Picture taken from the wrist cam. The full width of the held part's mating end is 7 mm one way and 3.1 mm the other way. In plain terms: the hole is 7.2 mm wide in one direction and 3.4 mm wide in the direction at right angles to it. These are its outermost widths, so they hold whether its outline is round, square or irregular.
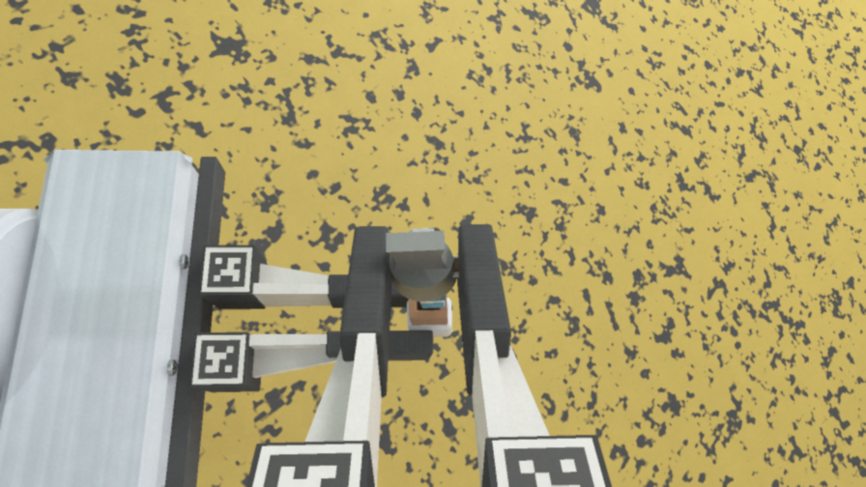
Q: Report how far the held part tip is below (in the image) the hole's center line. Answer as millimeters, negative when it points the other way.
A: 0

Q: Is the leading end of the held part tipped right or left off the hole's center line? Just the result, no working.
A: right
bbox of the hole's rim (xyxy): [416, 299, 439, 310]
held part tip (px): x=433, y=303
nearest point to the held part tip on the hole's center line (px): x=427, y=303

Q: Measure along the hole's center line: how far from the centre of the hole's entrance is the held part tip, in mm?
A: Hard to tell when looking along the axis: probably 0 to 5 mm. A look from the side would help.
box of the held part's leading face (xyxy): [421, 297, 444, 308]

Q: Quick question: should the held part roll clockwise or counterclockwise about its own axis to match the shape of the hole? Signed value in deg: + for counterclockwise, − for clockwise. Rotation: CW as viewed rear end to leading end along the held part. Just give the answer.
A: 0
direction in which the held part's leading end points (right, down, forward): [0.06, 0.31, 0.95]
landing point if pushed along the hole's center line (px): x=433, y=304
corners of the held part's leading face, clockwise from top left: x=421, y=298, x=444, y=297, x=444, y=307, x=422, y=308
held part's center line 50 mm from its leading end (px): x=419, y=256
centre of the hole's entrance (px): x=427, y=305
